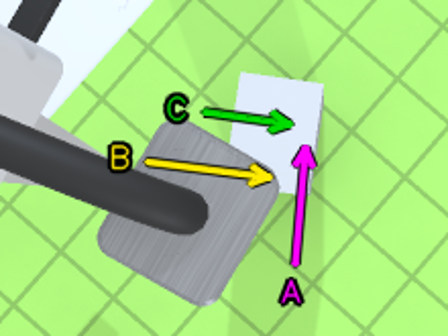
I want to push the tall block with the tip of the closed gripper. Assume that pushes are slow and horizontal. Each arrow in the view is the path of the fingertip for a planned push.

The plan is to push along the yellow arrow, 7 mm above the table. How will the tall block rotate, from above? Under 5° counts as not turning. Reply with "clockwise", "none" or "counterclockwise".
counterclockwise
